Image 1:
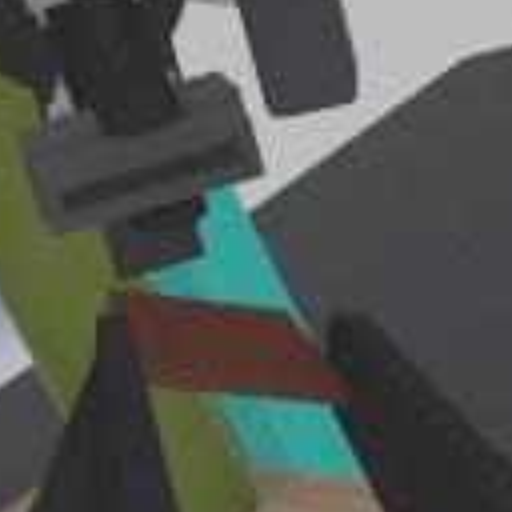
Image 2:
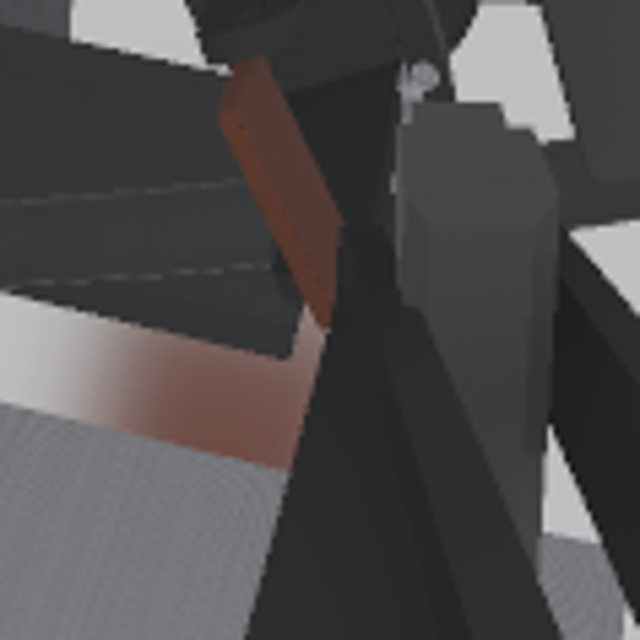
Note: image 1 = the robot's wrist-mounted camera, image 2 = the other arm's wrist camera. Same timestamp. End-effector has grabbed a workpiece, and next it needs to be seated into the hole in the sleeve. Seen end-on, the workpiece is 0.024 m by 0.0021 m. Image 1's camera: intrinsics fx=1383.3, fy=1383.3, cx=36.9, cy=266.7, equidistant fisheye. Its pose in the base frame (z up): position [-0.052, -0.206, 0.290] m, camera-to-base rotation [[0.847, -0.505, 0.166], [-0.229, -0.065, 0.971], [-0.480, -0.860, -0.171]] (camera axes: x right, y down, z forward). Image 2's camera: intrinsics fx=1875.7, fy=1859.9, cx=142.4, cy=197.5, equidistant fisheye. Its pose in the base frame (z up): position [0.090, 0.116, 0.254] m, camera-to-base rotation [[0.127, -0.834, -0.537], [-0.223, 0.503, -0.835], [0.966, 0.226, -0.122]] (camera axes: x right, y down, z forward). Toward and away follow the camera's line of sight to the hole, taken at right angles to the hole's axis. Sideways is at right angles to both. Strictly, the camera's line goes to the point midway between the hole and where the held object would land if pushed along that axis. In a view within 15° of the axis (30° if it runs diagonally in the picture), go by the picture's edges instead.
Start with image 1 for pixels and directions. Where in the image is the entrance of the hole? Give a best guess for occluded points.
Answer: (151, 178)
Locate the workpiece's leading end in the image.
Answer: (197, 306)
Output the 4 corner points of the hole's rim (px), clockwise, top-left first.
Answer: (61, 195), (236, 143), (241, 161), (67, 213)
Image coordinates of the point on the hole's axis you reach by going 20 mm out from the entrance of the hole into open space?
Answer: (168, 212)
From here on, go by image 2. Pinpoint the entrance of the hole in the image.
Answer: (451, 259)
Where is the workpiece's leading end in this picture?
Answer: (278, 223)
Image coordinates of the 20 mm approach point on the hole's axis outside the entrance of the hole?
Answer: (441, 200)
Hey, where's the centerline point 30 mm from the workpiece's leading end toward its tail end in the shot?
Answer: (290, 138)
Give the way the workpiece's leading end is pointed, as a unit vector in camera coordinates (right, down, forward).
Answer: [-0.11, 0.30, -0.95]
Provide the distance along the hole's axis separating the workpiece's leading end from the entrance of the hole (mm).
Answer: 8.6 mm
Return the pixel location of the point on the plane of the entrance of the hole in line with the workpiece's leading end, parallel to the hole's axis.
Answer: (274, 249)
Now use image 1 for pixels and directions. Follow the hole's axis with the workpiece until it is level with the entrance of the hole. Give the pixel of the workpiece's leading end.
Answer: (188, 288)
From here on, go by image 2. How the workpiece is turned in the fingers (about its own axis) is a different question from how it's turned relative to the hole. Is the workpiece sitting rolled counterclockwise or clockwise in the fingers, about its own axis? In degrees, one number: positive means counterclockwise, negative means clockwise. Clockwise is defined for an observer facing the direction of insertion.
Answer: -8
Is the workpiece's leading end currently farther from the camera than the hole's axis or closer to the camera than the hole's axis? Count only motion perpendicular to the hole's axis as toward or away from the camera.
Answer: Closer
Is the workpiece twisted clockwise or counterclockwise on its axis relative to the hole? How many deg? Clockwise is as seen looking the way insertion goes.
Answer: Clockwise, 25°
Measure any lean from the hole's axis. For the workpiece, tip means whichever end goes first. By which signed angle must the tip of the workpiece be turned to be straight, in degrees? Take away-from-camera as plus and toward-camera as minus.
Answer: -2°
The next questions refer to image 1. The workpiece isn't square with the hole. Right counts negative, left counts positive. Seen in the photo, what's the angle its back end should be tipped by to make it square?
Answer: 2°
